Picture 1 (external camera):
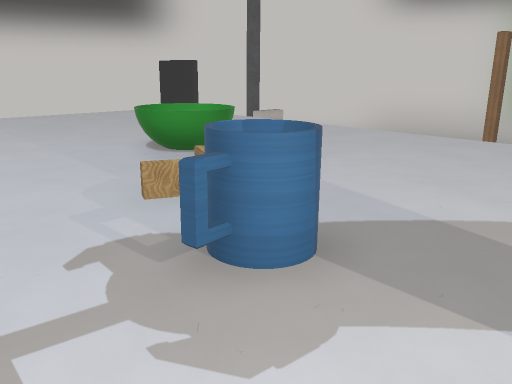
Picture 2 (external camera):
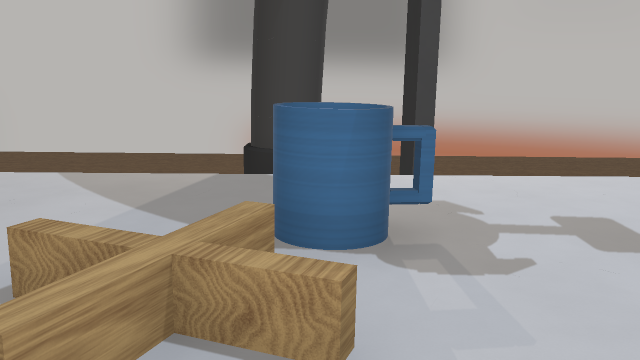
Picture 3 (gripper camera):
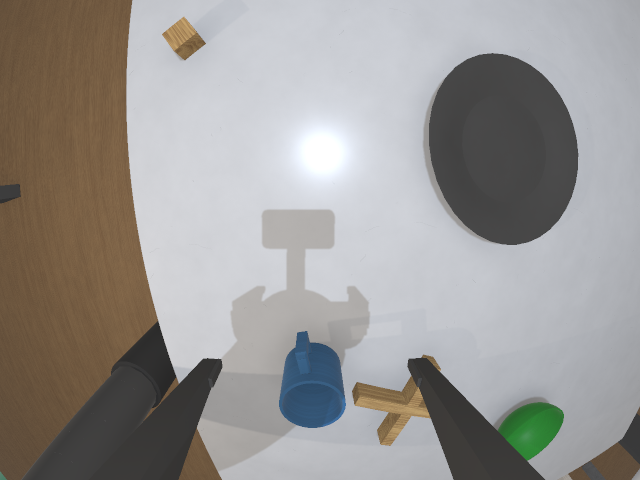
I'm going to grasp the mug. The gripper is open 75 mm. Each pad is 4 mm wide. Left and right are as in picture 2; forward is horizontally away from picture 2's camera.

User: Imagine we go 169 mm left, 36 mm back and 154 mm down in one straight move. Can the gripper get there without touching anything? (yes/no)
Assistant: yes
